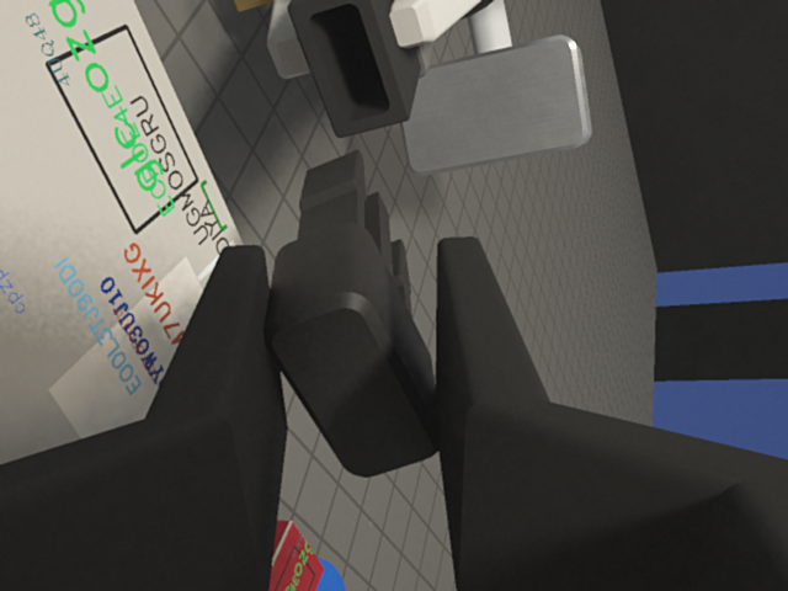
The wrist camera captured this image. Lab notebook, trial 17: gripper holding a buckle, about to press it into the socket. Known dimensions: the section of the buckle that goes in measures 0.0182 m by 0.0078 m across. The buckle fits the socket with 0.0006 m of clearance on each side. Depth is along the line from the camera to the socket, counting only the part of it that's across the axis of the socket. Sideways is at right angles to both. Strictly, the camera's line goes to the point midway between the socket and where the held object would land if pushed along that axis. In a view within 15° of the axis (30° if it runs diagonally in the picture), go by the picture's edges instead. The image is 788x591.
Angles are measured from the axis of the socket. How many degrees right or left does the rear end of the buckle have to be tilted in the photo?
7° left.

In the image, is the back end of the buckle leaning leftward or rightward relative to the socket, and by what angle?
Rightward, 7°

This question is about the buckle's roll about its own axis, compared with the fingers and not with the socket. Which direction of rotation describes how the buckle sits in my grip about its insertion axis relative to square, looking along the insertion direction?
Counterclockwise

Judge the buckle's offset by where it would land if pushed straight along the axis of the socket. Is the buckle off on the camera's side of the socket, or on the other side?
the other side

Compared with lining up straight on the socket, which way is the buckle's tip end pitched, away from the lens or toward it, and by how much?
Away from the lens, 6°

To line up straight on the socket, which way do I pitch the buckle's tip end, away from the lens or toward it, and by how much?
Toward the lens, 6°

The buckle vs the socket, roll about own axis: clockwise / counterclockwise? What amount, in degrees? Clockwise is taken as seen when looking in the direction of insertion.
Counterclockwise, 5°

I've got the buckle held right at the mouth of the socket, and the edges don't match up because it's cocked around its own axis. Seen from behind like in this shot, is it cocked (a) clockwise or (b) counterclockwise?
b

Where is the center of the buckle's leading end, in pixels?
(357, 211)

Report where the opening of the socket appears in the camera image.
(350, 65)

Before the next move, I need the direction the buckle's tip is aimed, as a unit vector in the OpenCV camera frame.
[-0.04, -0.55, 0.84]

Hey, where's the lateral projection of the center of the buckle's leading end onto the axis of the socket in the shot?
(308, 158)

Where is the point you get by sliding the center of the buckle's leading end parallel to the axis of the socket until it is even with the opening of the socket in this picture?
(387, 108)

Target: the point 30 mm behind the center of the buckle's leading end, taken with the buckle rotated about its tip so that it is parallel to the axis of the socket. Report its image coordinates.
(315, 352)
